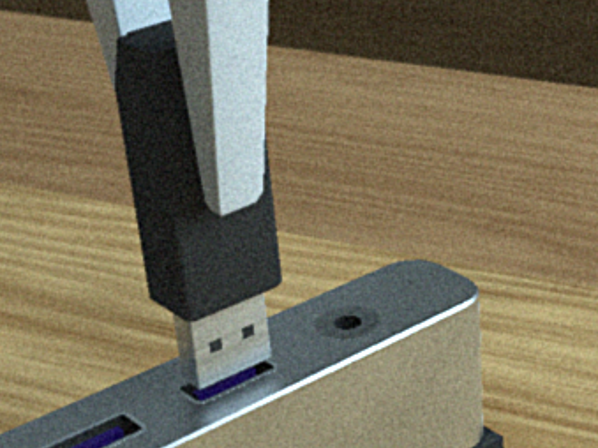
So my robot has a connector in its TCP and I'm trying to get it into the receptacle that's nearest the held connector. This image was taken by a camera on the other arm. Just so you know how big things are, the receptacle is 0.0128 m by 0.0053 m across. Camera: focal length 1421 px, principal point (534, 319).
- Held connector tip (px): (227, 368)
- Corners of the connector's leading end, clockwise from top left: (181, 378), (253, 346), (272, 357), (200, 390)
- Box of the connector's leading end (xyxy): [181, 346, 272, 390]
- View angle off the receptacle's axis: 58.5 degrees
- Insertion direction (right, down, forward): [0.01, 0.87, 0.50]
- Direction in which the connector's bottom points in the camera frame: [0.01, 0.87, 0.50]
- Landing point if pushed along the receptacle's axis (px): (229, 379)
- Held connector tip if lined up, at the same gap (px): (226, 366)
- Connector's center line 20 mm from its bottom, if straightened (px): (209, 240)
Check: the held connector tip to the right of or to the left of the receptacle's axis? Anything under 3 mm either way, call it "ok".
ok
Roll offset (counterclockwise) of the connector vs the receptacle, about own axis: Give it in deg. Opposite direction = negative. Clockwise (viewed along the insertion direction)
0.0
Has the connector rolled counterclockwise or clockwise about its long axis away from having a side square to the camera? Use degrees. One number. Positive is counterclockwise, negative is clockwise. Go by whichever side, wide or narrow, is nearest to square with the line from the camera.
30.4
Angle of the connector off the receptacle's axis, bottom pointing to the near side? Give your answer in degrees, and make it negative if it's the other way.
0.3
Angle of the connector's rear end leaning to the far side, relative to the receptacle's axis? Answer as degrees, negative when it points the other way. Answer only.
0.3
